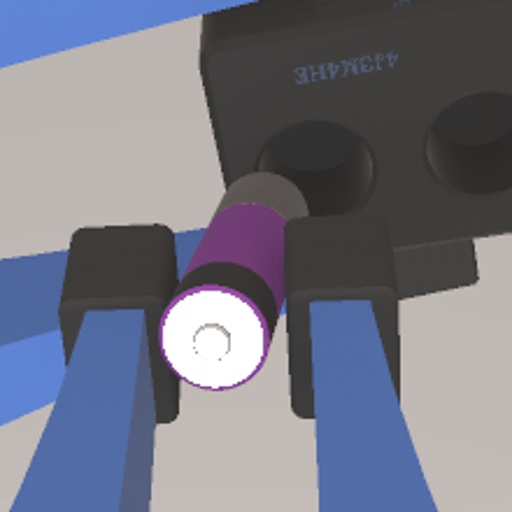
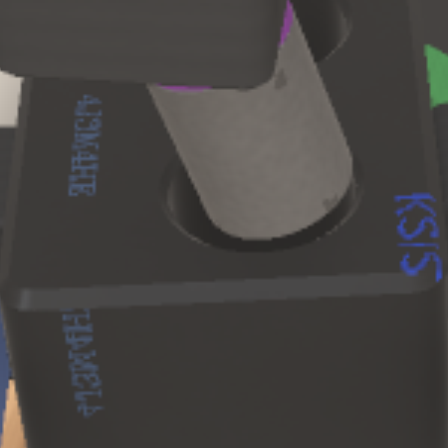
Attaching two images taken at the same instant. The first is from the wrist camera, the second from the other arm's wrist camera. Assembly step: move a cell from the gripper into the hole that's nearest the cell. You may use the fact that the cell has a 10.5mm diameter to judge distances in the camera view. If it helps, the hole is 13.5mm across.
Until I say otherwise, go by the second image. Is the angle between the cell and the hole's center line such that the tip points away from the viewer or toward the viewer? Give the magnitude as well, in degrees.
away, 3°
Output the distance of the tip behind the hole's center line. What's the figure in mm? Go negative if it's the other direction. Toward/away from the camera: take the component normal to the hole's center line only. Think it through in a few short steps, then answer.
The second image: tip at (279, 185), hole at (261, 184)
The first image: tip at (263, 214), hole at (315, 173)
Let g be the gap along the axis, d the offset away from the second image's camera, and s the offset to the right in the second image
s ≈ 1.3 mm
In the second image it looks -0.2 mm out along the axis: 0.77 g + 0.64 d = -0.2
In the first image it looks -6.3 mm across the axis (right is positive): 0.99 d + 0.15 s = -6.3
Solving: g = 5.2 mm, d = -6.6 mm
So: -6.6
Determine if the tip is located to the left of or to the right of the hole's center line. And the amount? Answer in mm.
right, 1.3 mm
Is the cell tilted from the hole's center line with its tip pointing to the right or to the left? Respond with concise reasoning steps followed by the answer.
Tip at (279, 185)
10 mm back along its center line: (234, 81)
If it were straight, that would be at (271, 68)
The difference has a component of 37.9 px to the left
At about 15.46 px/mm, that's 37.9 / 15.46 = 2.5 mm
Its tail end leans asin(2.5 / 10) = 14° that way, so its tip points to the right
So: right
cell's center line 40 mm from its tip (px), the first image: (218, 325)
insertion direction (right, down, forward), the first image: [0.08, -0.49, 0.87]
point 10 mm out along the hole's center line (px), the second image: (252, 73)
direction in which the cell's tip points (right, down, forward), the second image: [0.33, 0.69, 0.64]
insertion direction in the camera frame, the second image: [0.09, 0.77, 0.63]
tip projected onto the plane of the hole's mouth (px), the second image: (284, 243)
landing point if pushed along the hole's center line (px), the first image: (263, 193)
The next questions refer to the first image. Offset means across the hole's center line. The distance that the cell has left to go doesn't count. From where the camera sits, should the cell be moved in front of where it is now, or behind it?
in front
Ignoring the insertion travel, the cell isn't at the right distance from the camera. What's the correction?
Bring it closer to the camera.
